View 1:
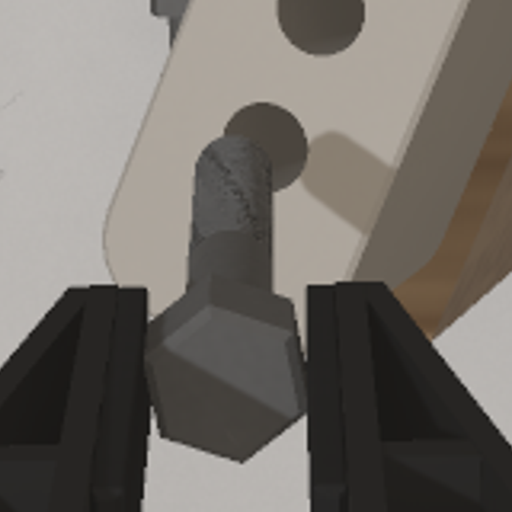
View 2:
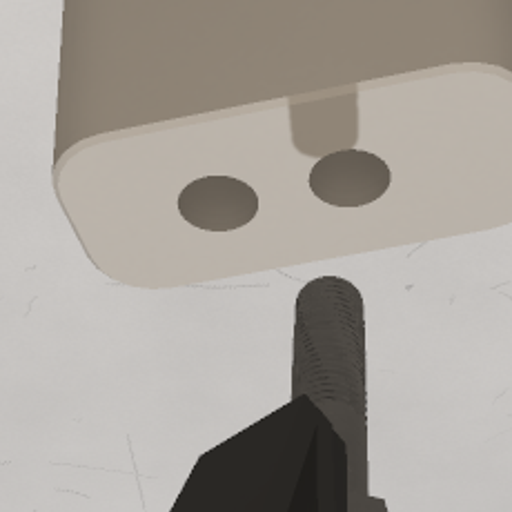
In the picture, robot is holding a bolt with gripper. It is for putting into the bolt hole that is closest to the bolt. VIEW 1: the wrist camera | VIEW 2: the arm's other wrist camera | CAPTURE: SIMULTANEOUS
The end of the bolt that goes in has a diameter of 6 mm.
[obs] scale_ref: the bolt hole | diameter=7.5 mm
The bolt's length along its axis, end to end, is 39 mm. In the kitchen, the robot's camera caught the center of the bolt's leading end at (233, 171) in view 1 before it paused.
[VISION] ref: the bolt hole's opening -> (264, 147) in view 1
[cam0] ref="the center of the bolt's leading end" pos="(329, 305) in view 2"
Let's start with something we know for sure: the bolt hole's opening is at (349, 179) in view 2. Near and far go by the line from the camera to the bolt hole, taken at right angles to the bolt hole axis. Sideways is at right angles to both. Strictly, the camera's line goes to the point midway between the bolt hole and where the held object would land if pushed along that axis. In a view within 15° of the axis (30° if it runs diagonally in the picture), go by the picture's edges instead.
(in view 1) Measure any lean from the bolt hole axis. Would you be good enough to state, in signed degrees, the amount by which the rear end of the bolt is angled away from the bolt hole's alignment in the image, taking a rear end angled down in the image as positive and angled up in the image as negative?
+17°

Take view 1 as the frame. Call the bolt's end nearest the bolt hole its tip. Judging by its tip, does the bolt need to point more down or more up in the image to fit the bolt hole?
down

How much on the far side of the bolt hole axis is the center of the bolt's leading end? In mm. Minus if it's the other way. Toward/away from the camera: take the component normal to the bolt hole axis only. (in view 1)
-3.1

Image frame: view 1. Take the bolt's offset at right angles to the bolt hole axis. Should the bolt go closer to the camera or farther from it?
Farther

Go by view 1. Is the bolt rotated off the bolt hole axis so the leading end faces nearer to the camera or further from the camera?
further

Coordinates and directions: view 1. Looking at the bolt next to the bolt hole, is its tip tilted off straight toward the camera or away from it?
Its tip is tilted off away from the camera.
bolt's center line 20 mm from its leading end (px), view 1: (230, 270)
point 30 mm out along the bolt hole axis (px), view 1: (129, 212)
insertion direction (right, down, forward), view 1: [0.33, -0.13, 0.93]
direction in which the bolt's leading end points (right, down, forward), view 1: [0.02, -0.30, 0.95]
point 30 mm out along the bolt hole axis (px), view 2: (367, 448)
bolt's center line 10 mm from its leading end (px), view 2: (329, 366)
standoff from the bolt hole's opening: 16.4 mm
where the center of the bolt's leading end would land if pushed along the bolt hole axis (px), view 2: (322, 164)
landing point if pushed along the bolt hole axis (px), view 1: (300, 138)

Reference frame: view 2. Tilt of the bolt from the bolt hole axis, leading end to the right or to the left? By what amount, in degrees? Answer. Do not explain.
1 degree right

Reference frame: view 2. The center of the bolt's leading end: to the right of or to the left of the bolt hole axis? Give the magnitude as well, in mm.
2.4 mm left

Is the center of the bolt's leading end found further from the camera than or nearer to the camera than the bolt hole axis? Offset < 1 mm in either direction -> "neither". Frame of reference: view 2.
nearer

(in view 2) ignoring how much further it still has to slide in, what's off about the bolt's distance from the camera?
it's too close
